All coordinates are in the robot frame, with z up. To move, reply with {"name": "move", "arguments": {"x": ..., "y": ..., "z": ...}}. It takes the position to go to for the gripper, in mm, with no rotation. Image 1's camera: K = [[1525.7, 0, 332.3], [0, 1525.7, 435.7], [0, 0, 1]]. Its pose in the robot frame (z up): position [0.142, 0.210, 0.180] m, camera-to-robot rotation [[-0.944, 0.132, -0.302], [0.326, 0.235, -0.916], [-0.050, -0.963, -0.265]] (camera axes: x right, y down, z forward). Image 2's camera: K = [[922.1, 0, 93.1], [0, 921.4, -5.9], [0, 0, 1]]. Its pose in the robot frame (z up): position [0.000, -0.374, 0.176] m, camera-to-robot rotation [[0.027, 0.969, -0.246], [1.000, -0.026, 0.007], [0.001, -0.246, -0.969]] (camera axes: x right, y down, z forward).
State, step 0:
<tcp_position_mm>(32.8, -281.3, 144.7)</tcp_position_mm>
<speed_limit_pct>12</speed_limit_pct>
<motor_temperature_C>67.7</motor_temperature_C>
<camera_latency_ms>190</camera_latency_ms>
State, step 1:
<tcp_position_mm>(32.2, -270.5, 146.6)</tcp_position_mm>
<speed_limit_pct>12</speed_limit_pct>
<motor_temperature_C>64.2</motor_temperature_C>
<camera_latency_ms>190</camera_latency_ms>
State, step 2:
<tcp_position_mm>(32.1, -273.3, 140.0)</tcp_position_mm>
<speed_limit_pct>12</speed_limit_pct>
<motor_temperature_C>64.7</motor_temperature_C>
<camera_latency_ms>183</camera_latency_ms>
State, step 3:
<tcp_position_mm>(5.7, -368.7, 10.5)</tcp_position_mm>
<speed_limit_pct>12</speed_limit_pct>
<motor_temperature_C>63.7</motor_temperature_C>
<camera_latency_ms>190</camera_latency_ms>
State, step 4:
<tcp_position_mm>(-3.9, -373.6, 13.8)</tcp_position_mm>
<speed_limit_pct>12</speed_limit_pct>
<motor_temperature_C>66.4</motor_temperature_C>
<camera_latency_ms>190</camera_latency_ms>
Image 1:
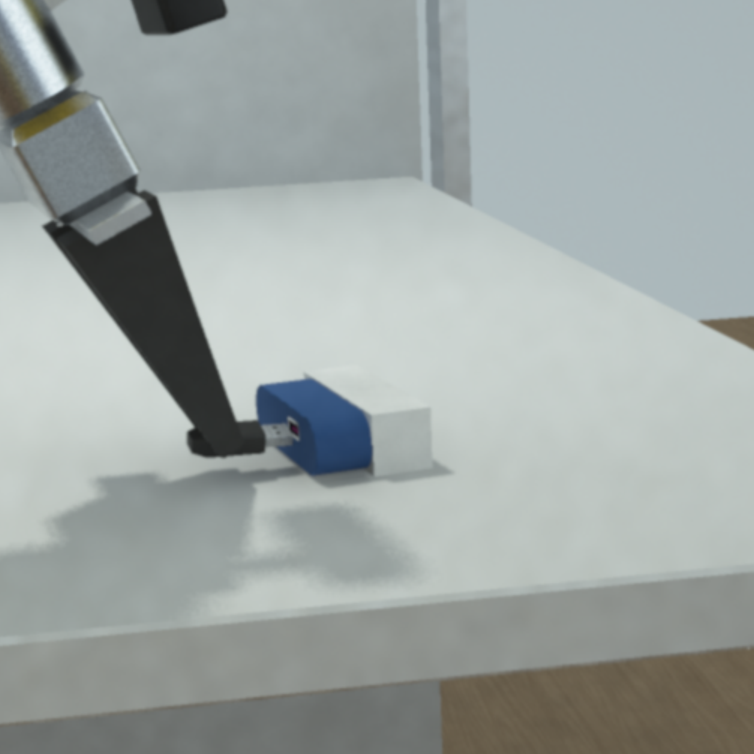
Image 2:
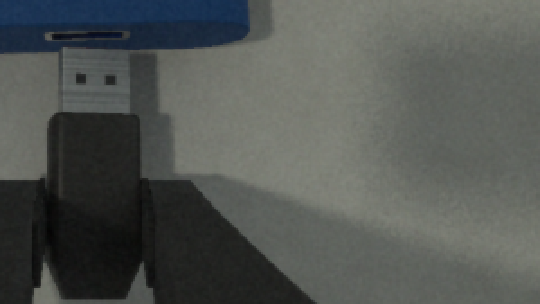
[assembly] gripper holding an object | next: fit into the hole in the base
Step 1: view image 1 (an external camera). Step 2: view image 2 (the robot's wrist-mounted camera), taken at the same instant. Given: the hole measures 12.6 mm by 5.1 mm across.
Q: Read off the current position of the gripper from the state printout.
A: (-3.9, -373.6, 13.8)
